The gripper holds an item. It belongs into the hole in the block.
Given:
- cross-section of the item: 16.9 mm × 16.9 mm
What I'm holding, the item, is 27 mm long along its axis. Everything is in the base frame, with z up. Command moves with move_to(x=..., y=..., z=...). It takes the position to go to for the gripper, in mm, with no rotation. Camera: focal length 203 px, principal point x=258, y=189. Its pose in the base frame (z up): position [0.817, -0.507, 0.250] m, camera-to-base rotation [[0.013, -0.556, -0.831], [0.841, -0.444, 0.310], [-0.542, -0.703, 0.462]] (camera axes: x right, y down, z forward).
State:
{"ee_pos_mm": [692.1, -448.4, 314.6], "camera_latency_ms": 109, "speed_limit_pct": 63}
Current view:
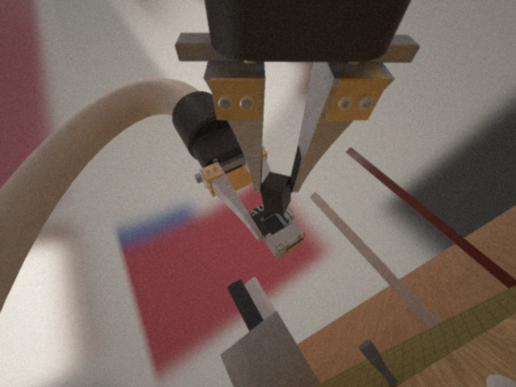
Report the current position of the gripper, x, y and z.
[692.1, -448.4, 314.6]

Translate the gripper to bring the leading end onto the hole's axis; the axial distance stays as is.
move_to(x=692.1, y=-449.4, z=314.0)

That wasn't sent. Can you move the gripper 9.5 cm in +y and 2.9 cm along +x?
move_to(x=721.1, y=-353.4, z=314.6)
